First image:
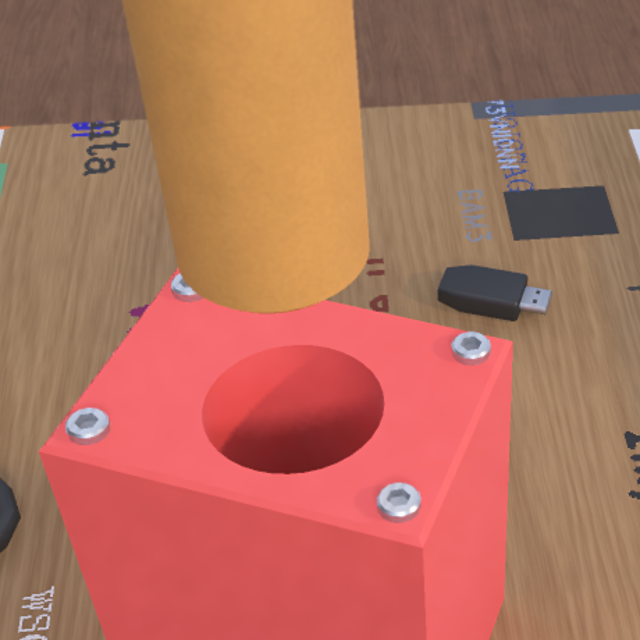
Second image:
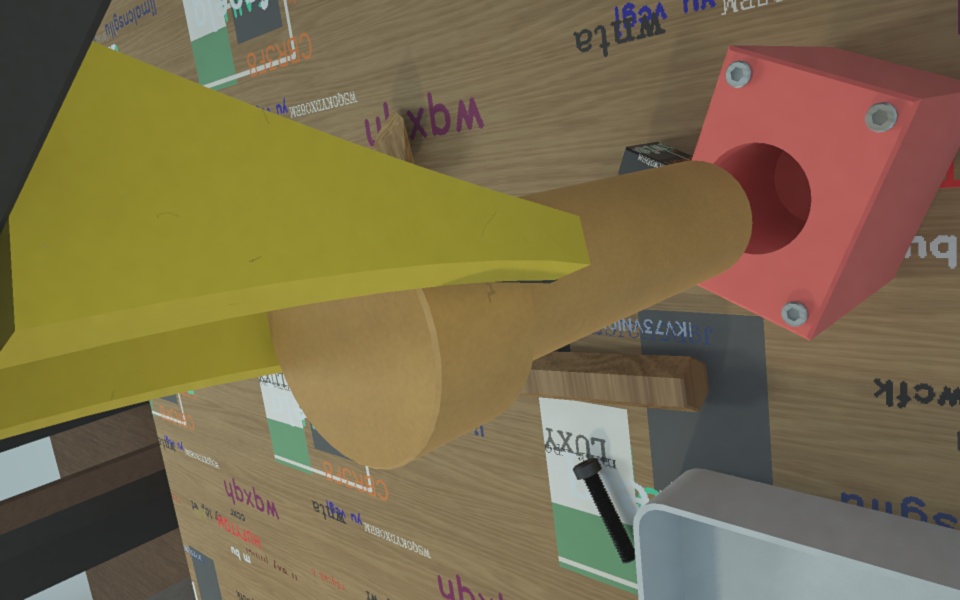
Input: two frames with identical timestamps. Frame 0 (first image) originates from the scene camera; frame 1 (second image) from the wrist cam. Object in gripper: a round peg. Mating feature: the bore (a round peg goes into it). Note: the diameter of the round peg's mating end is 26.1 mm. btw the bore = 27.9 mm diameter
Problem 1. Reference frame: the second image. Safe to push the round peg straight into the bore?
Yes. It's lined up and straight, so slide it straight in.
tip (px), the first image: (275, 260)
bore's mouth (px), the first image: (293, 406)
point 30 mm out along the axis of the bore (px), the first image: (272, 253)
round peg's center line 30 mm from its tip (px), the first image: (248, 67)
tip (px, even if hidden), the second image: (698, 218)
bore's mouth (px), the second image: (753, 199)
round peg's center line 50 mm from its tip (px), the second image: (563, 263)
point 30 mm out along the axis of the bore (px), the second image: (696, 218)
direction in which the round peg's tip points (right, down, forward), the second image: [0.68, -0.23, 0.69]
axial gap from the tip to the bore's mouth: 29 mm
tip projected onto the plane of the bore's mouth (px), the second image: (753, 200)
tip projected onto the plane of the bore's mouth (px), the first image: (295, 406)
